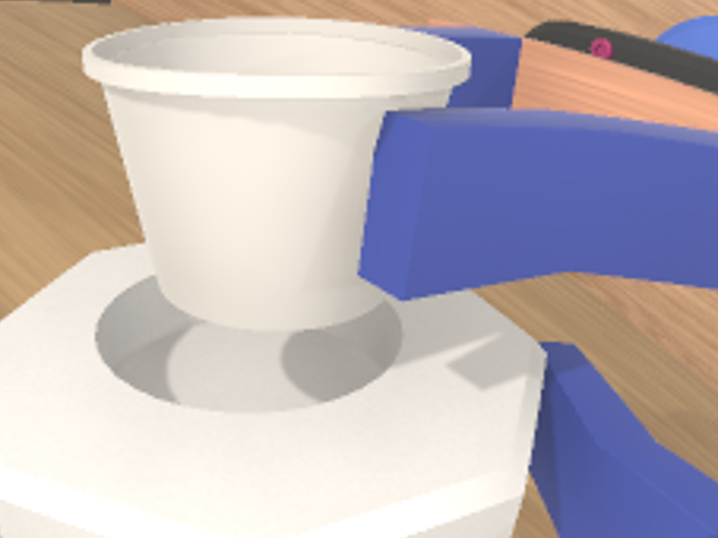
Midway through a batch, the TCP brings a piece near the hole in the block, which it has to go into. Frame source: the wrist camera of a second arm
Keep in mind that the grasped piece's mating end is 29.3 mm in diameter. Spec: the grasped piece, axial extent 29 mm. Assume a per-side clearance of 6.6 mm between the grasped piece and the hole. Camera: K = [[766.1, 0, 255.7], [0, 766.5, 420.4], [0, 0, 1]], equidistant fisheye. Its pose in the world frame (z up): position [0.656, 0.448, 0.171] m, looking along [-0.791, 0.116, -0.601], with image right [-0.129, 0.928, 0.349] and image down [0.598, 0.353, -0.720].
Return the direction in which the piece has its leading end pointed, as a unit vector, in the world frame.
[0.00, 0.35, -0.94]
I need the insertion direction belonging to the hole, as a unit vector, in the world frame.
[0.00, 0.35, -0.94]
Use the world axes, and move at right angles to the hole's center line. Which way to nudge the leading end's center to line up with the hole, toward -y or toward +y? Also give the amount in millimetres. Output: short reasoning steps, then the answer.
Move to the right ≈ -3.3 mm, along [-0.12, 0.93, 0.35]
Move further from the camera ≈ 5.2 mm, along [-0.99, -0.11, -0.04]
y: -3.3 × 0.93 + 5.2 × -0.11 = -3.6 mm
Final answer: -y, 3.6 mm
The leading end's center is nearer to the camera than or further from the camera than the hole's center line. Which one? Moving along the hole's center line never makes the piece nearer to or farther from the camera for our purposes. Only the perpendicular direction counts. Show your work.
Leading end at (274, 272), hole at (249, 321)
Gap along the axis ≈ 10.1 mm
Pushed straight in, it lands at (273, 341)
Its miss has a component of 19.4 px nearer to the camera
Scale that way ≈ 3.74 px/mm
Offset = 19.4 / 3.74 = 5.2 mm
Final answer: Nearer
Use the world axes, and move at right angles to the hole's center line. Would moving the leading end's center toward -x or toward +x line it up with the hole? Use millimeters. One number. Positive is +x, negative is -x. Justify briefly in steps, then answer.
Move to the right ≈ -3.3 mm, along [-0.12, 0.93, 0.35]
Move further from the camera ≈ 5.2 mm, along [-0.99, -0.11, -0.04]
x: -3.3 × -0.12 + 5.2 × -0.99 = -4.8 mm
Final answer: -4.8
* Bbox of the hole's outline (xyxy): [95, 257, 402, 412]
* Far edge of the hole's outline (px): (251, 257)
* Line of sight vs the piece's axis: 64 degrees
